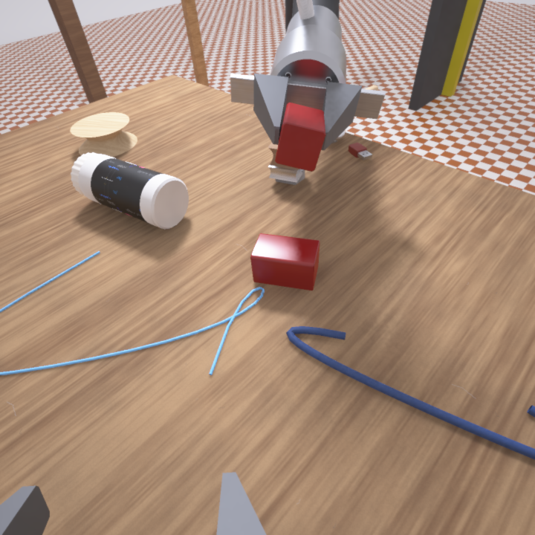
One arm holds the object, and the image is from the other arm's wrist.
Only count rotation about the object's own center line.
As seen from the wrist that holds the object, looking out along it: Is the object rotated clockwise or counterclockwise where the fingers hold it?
Counterclockwise
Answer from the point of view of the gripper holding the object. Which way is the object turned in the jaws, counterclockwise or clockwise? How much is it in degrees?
7 degrees counterclockwise
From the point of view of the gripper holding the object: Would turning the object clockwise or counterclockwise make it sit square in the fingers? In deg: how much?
7 degrees clockwise
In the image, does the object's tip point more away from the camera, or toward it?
Toward
